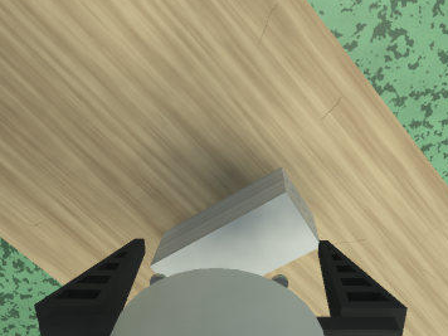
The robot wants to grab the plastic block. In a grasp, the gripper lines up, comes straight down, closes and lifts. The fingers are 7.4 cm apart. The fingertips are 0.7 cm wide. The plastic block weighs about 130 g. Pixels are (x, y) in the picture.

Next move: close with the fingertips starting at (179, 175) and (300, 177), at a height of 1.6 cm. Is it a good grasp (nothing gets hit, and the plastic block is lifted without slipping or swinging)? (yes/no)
no
